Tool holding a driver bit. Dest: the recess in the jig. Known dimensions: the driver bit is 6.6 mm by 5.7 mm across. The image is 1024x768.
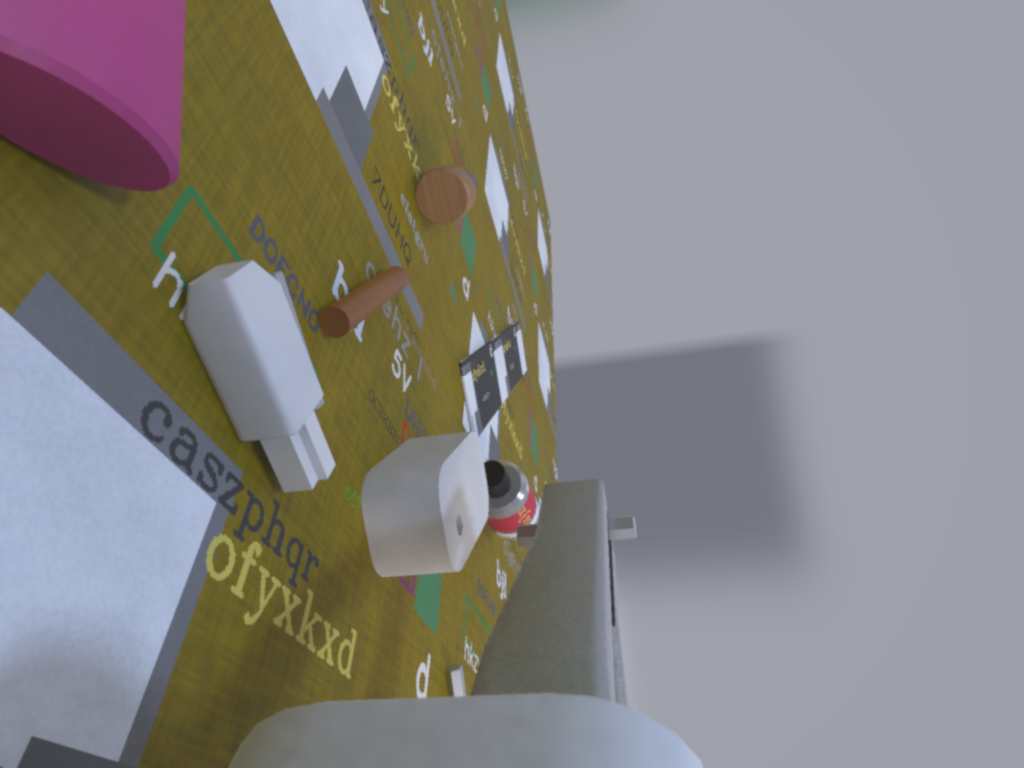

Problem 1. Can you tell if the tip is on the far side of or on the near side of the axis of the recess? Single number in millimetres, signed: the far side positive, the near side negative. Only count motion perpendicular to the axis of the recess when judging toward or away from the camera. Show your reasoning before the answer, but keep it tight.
Tip at (518, 536), recess at (459, 524)
Gap along the axis ≈ 19.1 mm
Pushed straight in, it lands at (453, 541)
Its miss has a component of 7.2 px to the near side
Scale that way ≈ 0.97 px/mm
Offset = 7.2 / 0.97 = 7.4 mm
Final answer: -7.4
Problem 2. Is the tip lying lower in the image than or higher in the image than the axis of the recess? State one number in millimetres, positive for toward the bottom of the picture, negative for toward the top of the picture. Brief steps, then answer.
Tip at (518, 536), recess at (459, 524)
Gap along the axis ≈ 19.1 mm
Pushed straight in, it lands at (453, 541)
Its miss has a component of 16.1 px toward the bottom of the picture
Scale that way ≈ 3.49 px/mm
Offset = 16.1 / 3.49 = 4.6 mm
Final answer: 4.6
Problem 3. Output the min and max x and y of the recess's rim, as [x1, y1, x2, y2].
[456, 513, 462, 535]
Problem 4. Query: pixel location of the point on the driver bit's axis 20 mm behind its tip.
(589, 530)
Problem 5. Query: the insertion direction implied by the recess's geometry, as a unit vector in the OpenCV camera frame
[-0.98, 0.12, 0.18]
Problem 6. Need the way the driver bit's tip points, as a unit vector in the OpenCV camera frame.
[-0.98, 0.12, 0.18]
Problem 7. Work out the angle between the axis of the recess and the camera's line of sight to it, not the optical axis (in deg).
74
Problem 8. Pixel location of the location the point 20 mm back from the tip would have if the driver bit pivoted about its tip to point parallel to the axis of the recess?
(589, 530)
